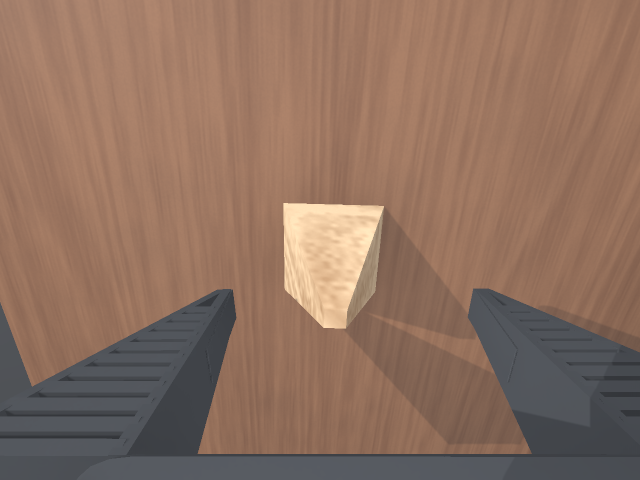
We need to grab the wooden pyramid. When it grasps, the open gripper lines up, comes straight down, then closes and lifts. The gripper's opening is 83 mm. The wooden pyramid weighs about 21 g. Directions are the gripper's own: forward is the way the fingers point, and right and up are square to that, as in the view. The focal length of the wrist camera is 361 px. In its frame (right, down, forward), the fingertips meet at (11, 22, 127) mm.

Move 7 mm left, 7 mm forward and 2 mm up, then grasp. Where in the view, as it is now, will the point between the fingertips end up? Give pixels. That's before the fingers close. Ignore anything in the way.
(332, 287)

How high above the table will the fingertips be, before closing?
28 mm

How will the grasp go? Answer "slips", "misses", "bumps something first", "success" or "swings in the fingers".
success
